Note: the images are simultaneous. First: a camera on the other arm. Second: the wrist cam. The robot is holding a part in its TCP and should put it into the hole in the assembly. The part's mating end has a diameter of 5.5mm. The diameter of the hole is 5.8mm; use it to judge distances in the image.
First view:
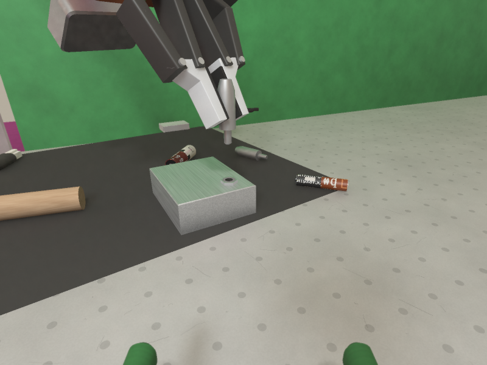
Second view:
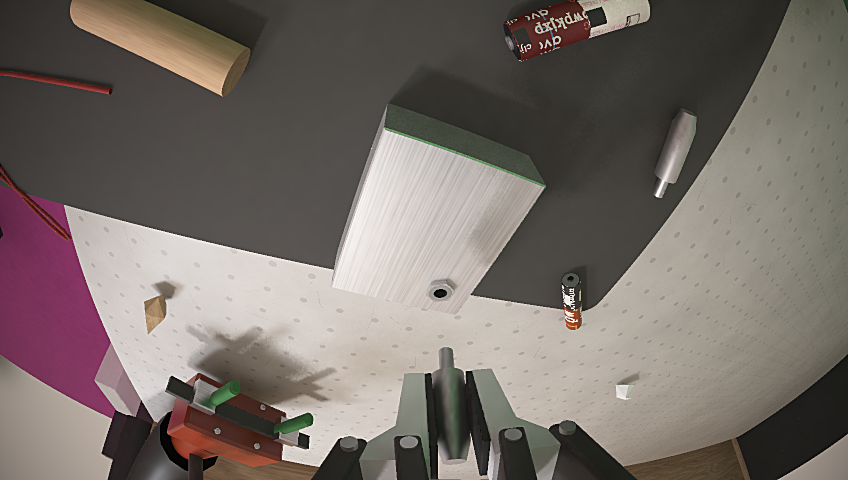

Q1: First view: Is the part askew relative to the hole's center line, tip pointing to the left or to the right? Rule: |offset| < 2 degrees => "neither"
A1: neither

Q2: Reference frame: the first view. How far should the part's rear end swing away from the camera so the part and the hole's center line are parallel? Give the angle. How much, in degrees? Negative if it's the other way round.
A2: 0

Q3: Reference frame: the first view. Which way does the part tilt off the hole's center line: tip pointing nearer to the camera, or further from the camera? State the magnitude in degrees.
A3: 0 degrees
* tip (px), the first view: (227,143)
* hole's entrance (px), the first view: (229,179)
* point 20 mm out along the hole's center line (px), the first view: (228,154)
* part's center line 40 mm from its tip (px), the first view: (225,84)
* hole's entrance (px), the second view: (440,293)
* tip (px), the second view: (445,349)
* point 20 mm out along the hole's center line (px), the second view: (443,332)
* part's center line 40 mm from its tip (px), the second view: (453,452)
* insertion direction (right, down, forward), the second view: [-0.04, -0.66, 0.75]
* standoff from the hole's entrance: 27.9 mm
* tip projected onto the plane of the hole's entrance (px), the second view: (440,293)
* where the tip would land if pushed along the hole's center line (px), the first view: (229,179)
